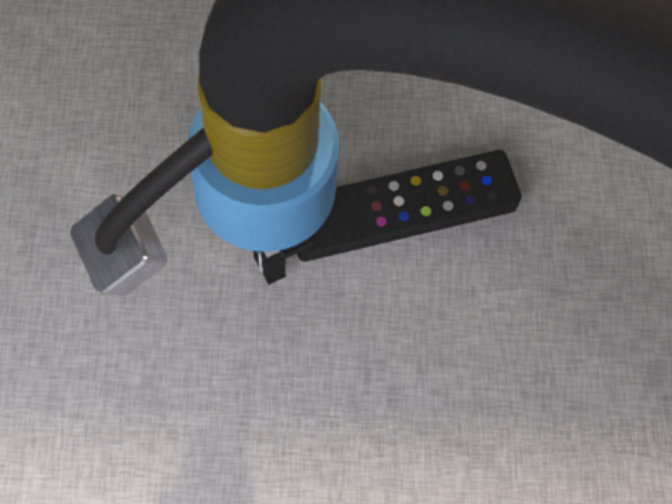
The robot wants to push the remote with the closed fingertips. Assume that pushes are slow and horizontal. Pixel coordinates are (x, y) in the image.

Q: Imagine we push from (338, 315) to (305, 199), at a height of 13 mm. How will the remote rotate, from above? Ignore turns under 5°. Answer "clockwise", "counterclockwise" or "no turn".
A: clockwise
